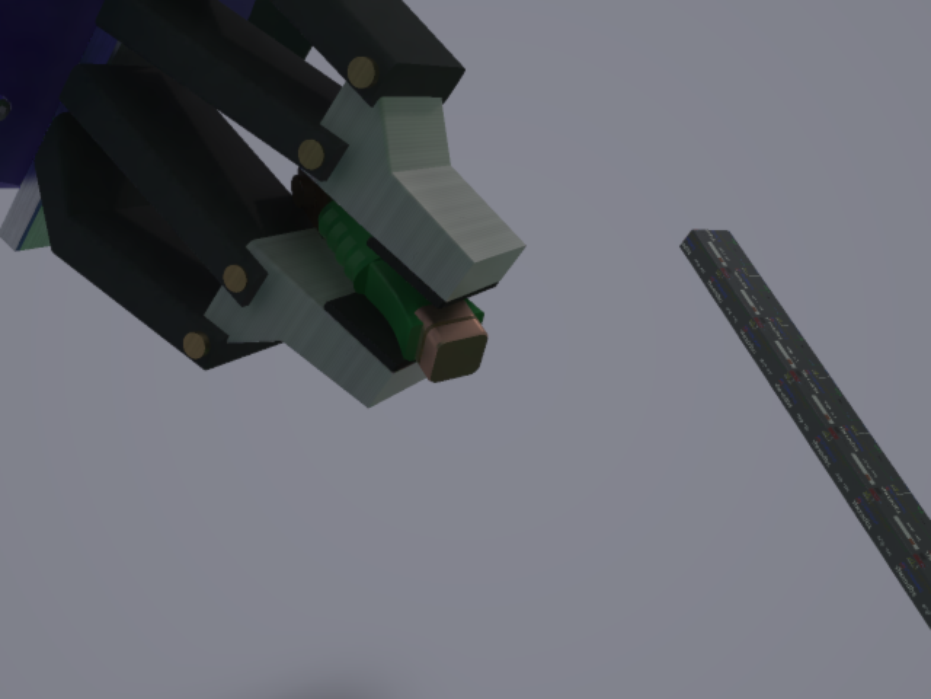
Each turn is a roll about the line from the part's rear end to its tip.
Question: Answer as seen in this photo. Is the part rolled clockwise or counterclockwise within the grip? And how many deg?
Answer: 26° counterclockwise
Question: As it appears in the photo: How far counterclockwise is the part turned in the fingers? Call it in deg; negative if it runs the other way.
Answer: 26
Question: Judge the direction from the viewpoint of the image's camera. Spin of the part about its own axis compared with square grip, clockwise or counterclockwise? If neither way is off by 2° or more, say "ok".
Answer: counterclockwise
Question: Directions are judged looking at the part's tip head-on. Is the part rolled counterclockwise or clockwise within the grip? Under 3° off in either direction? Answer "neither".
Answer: counterclockwise
